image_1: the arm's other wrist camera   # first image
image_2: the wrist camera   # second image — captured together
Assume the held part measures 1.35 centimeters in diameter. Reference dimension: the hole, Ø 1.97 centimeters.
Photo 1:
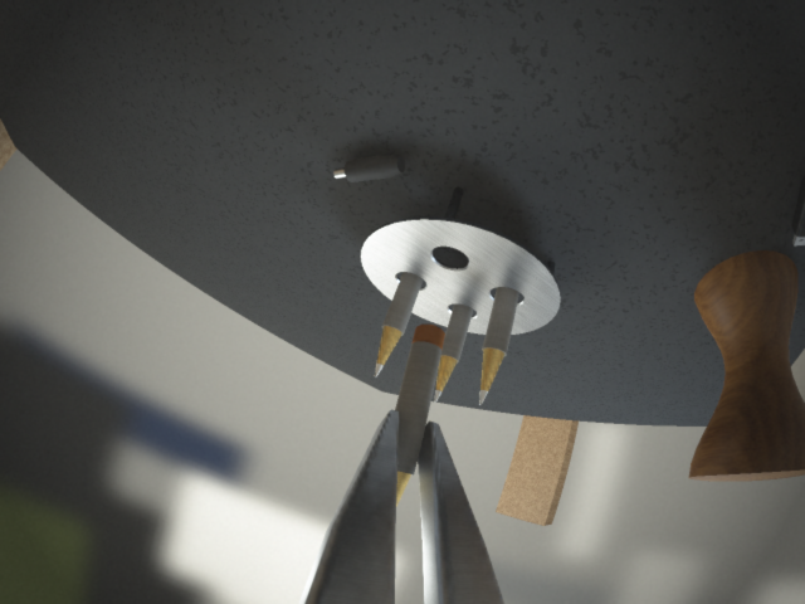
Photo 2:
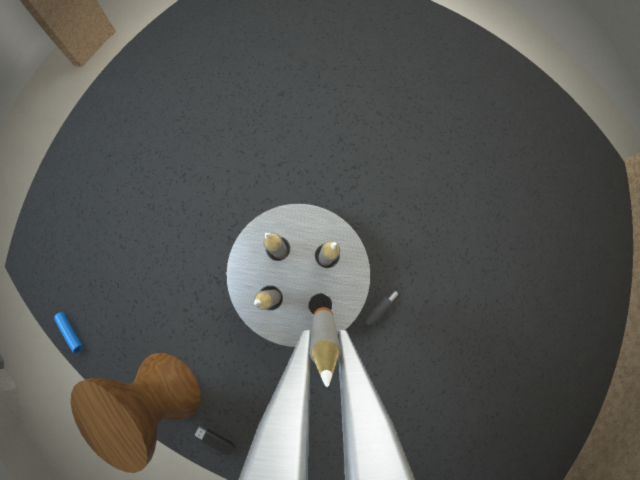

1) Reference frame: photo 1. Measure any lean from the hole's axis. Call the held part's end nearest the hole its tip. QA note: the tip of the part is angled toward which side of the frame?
Left
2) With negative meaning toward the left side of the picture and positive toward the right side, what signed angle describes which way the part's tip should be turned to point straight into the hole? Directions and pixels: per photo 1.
+5.0°
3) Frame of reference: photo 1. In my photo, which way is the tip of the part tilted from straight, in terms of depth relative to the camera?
Away from the camera
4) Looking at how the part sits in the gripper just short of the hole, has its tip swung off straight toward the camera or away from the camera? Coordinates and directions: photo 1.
Its tip has swung 6.2° away from the camera.
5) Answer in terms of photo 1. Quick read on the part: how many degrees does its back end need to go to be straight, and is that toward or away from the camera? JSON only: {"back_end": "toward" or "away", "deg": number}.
{"back_end": "away", "deg": 6.2}
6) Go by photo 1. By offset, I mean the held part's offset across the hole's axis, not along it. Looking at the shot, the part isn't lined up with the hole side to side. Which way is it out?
Right
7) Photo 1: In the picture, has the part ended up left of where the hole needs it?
No
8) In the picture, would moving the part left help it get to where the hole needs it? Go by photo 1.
Yes
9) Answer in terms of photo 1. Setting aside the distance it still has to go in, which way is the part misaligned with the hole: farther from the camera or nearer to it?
Nearer
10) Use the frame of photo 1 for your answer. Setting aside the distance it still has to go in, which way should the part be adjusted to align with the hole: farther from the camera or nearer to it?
Farther
